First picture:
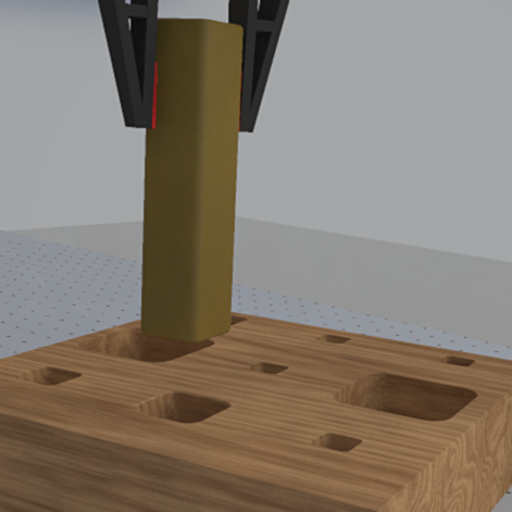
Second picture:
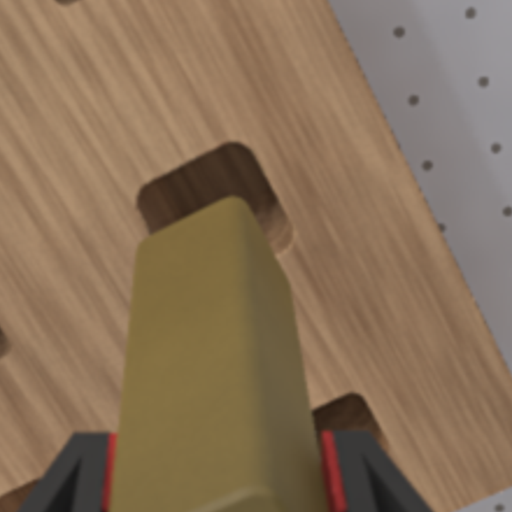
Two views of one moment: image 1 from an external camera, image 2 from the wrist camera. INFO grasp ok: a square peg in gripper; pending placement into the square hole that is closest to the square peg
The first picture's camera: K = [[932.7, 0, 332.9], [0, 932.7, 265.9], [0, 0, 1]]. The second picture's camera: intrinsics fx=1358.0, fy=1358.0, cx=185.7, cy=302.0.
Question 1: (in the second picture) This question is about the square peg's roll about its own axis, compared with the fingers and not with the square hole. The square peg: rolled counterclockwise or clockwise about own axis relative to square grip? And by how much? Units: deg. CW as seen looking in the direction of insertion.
27.7° counterclockwise

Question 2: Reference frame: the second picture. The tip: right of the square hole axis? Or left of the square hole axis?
Left
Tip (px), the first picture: (186, 332)
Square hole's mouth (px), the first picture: (181, 406)
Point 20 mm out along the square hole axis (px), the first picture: (184, 338)
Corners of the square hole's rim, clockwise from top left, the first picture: (125, 409), (172, 389), (235, 403), (191, 424)
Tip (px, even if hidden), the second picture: (213, 268)
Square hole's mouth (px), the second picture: (215, 218)
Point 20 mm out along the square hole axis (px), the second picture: (217, 262)
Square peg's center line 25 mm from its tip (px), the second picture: (215, 336)
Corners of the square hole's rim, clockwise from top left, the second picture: (128, 193), (243, 134), (302, 243), (189, 298)
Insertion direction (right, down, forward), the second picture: [0.00, -0.41, 0.91]
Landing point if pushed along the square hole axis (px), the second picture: (211, 220)
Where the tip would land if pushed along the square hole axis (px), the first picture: (183, 405)

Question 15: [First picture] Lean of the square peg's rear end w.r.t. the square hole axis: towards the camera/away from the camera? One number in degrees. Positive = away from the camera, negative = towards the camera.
0.1
